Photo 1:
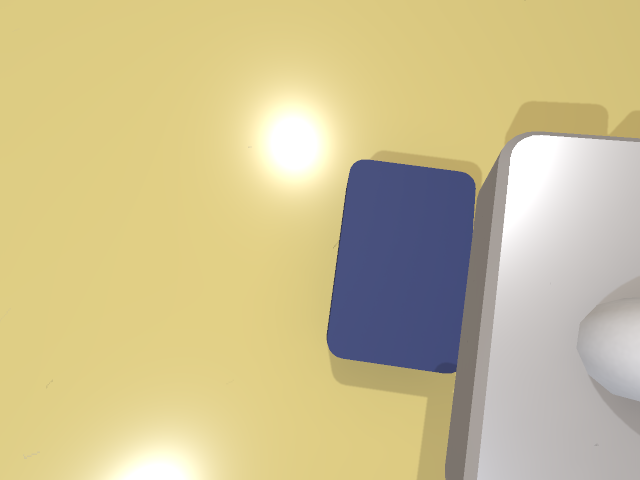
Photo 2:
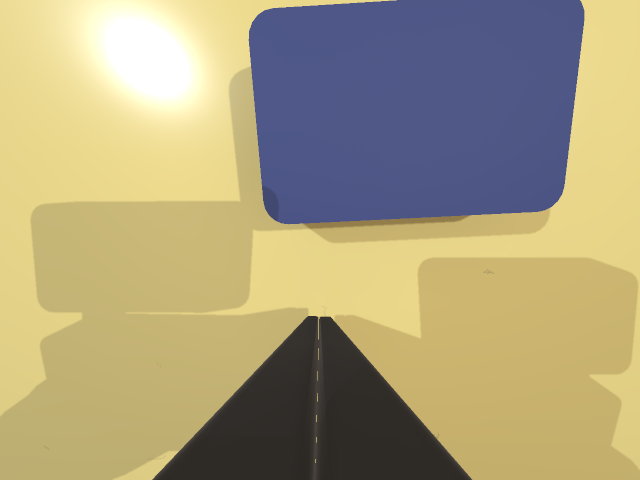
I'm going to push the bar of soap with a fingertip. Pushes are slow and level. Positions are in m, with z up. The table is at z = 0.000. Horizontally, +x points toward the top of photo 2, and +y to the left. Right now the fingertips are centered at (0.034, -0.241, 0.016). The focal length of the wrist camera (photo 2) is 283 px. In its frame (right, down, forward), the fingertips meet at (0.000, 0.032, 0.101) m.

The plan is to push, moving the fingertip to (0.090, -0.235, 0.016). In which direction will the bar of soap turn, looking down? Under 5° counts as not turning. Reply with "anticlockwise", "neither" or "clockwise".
clockwise

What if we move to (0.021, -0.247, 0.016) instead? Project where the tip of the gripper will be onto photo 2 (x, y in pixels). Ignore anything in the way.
(336, 361)

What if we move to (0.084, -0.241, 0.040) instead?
(317, 186)

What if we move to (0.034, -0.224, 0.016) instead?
(273, 328)

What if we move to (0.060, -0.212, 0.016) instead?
(235, 259)
